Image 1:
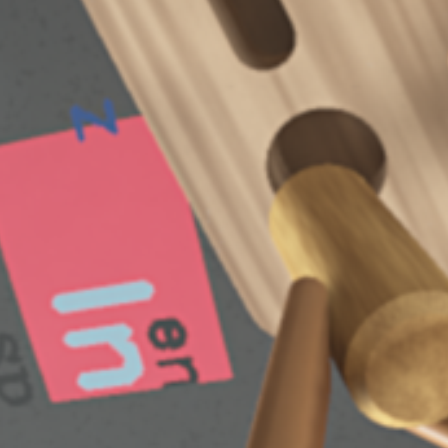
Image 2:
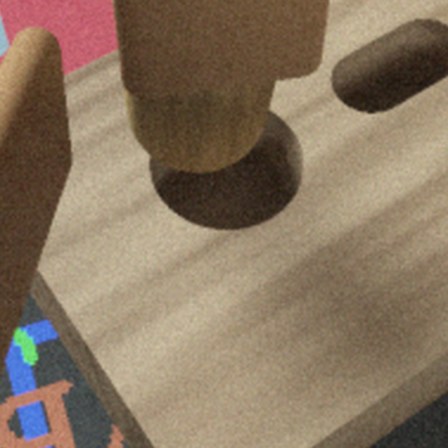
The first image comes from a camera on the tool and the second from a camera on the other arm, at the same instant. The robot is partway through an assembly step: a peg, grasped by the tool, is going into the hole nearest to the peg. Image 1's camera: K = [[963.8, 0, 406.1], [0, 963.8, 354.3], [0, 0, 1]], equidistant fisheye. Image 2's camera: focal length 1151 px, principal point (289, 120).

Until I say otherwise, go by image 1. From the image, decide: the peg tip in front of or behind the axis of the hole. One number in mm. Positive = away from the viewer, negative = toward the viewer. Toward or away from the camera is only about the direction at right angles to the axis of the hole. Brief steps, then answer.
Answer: Image 1: leading end at (321, 214), hole at (326, 166)
Image 2: leading end at (197, 108), hole at (227, 162)
Let g be the gap along the axis, d the offset away from image 1's camera, and s the offset to the right in image 1
s ≈ 1.2 mm
In image 1 it looks 8.0 mm out along the axis: 0.29 g + 0.96 d - 0.01 s = 8.0
In image 2 it looks 7.1 mm out along the axis: 0.53 g + 0.06 d - 0.85 s = 7.1
Solving: g = 14.9 mm, d = 3.8 mm
Answer: +3.8

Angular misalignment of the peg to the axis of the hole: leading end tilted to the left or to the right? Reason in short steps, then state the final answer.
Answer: Leading end at (321, 214)
50 mm back along its center line: (408, 344)
If it were straight, that would be at (289, 346)
The difference has a component of 115.5 px to the right
At about 8.06 px/mm, that's 115.5 / 8.06 = 14.3 mm
Its back end leans asin(14.3 / 50) = 17° that way, so its leading end points to the left
Answer: Left

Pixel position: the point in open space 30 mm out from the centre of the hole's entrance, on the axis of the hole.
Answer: (312, 220)

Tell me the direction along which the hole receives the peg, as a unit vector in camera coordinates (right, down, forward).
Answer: [0.00, -0.46, 0.89]

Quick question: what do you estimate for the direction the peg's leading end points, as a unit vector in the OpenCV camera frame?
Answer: [-0.30, -0.45, 0.84]

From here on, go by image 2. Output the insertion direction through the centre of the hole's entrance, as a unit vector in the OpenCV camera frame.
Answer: [-0.05, 0.56, 0.83]

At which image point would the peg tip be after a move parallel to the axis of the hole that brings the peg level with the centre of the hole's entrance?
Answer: (198, 166)

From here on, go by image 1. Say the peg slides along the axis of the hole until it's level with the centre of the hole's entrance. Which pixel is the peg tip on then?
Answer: (327, 188)
